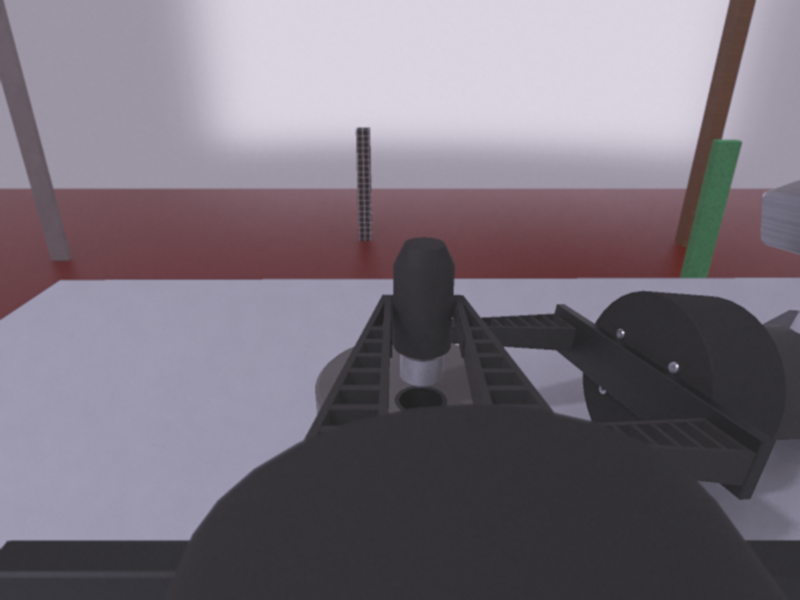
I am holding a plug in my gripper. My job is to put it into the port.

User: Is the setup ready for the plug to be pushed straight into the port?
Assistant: Yes. It's lined up and straight, so slide it straight in.
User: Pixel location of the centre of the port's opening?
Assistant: [420, 400]
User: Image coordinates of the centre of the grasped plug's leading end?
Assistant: [421, 379]
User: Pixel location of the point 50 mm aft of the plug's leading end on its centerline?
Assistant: [424, 243]
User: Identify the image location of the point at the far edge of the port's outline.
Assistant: [421, 388]
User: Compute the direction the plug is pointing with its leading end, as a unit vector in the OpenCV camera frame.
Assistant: [-0.01, 0.91, 0.41]
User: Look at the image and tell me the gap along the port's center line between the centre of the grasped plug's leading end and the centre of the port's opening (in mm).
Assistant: 8.7 mm
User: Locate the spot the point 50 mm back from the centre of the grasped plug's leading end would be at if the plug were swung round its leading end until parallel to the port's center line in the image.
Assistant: [424, 243]
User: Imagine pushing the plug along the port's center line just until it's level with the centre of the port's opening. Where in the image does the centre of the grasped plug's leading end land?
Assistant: [420, 400]
